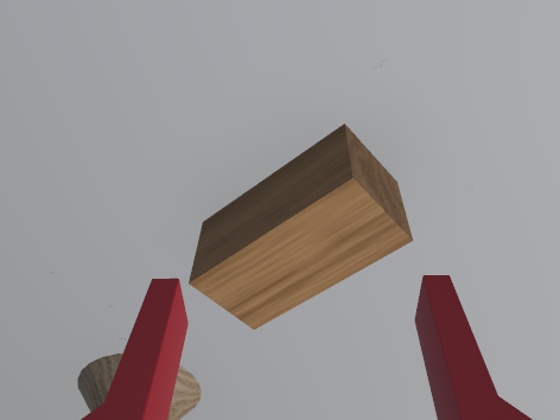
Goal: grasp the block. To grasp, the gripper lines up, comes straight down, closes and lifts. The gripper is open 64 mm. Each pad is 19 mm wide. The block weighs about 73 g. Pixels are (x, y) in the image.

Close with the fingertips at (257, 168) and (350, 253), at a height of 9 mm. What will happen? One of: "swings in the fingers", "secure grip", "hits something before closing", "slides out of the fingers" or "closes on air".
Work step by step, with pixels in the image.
Way in: clear.
The fingers overlap it by 28 mm from their tips.
Width at the pads: 38 mm
Once gripped, the pads press on it head-on.
Weight: about 73 g
Center of mass: (297, 230), 4 mm horizontally from the middle of where it's gripped
The pads can hold that.
Answer: secure grip
